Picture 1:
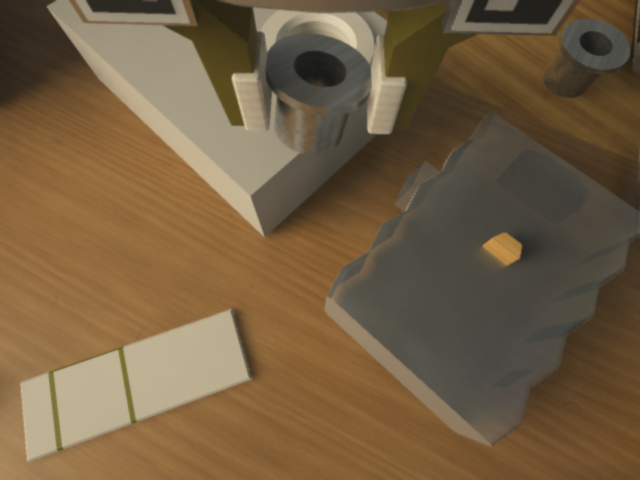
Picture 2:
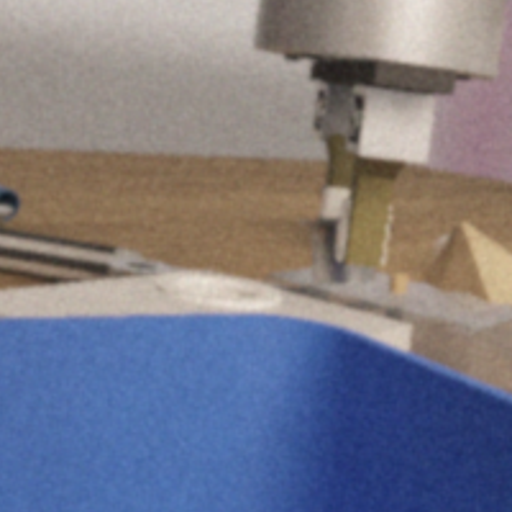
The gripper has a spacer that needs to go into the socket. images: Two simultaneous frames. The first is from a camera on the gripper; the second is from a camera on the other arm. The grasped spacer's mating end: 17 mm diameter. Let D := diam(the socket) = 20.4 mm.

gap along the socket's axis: 5.1 mm
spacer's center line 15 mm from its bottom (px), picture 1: (318, 76)
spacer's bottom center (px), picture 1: (308, 128)
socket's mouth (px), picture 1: (316, 42)
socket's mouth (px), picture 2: (218, 287)
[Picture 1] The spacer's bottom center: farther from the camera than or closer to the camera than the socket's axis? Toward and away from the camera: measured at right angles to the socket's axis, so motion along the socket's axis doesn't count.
closer
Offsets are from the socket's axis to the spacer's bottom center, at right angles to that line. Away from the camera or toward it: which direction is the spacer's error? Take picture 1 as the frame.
Toward the camera.
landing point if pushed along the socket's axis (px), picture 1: (308, 140)
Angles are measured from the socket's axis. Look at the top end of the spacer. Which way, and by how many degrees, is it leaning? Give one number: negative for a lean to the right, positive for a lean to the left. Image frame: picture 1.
-9°
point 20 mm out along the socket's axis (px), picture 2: (228, 211)
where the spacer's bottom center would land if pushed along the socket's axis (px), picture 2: (342, 300)
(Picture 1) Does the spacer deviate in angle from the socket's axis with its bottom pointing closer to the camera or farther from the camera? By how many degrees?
closer, 9 degrees
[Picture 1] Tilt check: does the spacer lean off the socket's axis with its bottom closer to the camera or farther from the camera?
closer
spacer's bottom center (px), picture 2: (344, 281)
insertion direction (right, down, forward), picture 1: [-0.02, 0.34, 0.94]
